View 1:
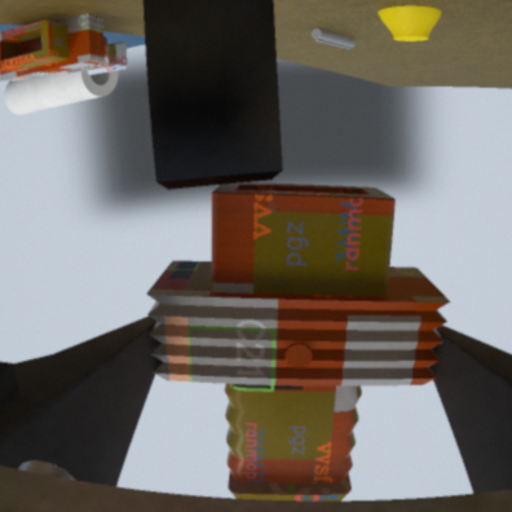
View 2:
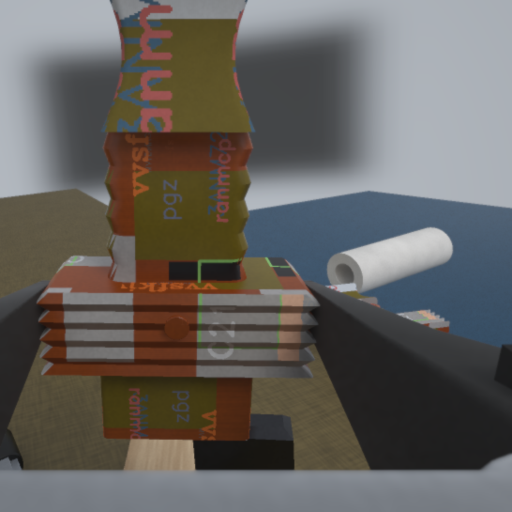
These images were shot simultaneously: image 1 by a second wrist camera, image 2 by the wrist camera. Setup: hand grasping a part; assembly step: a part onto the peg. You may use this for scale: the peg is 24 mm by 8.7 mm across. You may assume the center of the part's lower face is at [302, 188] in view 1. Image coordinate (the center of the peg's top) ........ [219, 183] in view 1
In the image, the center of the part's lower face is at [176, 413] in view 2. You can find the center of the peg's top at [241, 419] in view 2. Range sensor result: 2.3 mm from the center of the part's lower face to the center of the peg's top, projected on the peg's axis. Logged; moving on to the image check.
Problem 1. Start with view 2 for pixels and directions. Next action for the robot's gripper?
Tilt the part's rear end 5.1 degrees to the left and 2.7 degrees away from the viewer, pivoting on its leading end. Twist it 9.1 degrees clockwise, as seen from its rear end. Shift the part 16.2 mm to the right. Then guide it straight on.
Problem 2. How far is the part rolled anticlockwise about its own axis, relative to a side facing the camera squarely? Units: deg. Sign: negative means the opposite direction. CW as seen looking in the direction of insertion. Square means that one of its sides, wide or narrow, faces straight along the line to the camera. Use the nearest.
0.1
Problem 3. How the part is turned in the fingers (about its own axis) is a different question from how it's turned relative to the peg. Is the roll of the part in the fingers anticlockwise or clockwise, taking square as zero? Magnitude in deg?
1.1 degrees clockwise
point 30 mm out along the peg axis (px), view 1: [232, 322]
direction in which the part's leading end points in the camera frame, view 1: [0.04, -0.96, -0.27]
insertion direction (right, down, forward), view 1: [-0.05, -0.95, -0.32]
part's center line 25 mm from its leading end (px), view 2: [176, 322]
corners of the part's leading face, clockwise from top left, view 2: [113, 389], [239, 391], [250, 441], [102, 439]
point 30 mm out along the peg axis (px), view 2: [235, 306]
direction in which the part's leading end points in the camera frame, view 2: [0.00, 0.96, 0.27]
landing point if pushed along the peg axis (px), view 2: [176, 421]
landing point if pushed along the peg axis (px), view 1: [301, 177]
